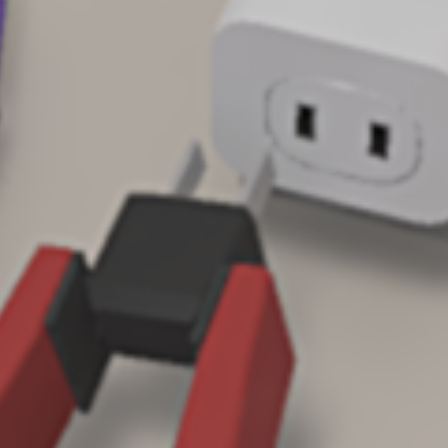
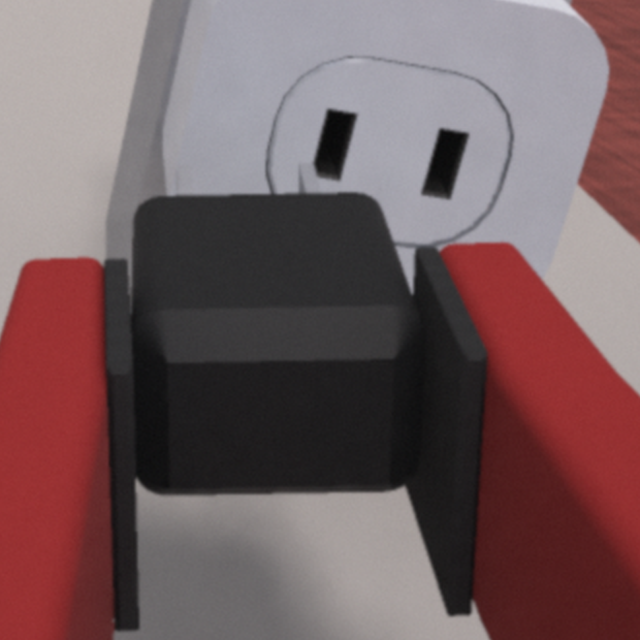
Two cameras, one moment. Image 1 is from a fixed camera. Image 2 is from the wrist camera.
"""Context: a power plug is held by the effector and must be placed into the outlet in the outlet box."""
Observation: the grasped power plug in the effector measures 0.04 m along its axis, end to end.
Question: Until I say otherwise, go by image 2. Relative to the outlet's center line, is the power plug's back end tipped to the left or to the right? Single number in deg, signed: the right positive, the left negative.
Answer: -1
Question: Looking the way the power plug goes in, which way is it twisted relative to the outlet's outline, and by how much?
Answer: Counterclockwise, 12°
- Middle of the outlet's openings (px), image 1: (342, 131)
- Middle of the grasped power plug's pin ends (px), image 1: (234, 155)
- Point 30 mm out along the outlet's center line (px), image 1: (287, 268)
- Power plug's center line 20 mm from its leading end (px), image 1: (193, 245)
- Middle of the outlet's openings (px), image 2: (389, 154)
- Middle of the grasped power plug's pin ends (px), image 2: (244, 190)
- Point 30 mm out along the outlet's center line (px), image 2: (455, 298)
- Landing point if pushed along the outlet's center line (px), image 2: (238, 159)
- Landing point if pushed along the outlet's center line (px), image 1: (248, 122)
